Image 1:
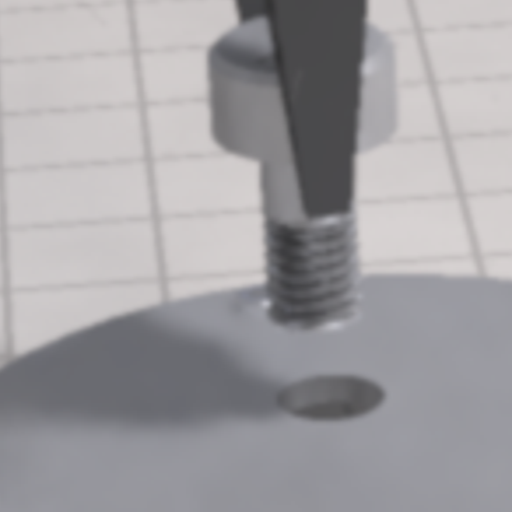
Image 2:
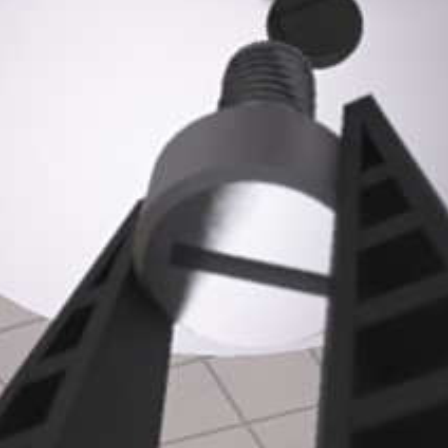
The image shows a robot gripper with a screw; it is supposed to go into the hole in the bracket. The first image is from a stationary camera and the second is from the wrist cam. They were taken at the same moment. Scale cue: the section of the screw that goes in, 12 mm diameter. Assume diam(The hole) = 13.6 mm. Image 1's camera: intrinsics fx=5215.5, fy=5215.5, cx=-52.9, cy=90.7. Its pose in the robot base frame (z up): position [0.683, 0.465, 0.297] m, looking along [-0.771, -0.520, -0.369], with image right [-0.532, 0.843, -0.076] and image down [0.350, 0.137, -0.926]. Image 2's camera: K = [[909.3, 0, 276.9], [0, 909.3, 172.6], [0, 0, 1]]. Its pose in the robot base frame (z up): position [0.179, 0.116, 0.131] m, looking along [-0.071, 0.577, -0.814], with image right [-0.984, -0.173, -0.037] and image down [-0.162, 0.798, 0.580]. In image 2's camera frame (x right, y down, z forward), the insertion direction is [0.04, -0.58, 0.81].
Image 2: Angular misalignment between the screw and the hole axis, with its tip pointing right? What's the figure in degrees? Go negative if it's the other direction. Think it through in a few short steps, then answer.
Tip at (269, 80)
30 mm back along its center line: (255, 230)
If it were straight, that would be at (255, 230)
The difference has a component of 0.0 px left
At about 10.08 px/mm, that's 0.0 / 10.08 = 0.0 mm
Its tail end leans asin(0.0 / 30) = 0° that way
Final answer: 0
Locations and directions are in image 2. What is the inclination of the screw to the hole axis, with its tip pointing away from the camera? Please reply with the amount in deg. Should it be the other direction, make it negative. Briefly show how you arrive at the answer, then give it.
Tip at (269, 80)
30 mm back along its center line: (255, 230)
If it were straight, that would be at (255, 230)
The difference has a component of 0.0 px away from the camera
At about 7.84 px/mm, that's 0.0 / 7.84 = 0.0 mm
Its tail end leans asin(0.0 / 30) = 0° that way
Final answer: 0
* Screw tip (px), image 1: (314, 314)
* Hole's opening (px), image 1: (330, 397)
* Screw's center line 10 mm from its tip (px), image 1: (310, 240)
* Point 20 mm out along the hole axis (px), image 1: (322, 251)
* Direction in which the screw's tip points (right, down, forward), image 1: [0.08, 0.93, 0.37]
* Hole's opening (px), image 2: (314, 27)
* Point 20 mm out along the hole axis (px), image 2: (314, 101)
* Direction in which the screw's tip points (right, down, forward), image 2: [0.04, -0.58, 0.81]
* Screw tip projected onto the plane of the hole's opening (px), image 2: (273, 29)
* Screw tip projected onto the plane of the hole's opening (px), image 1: (320, 416)
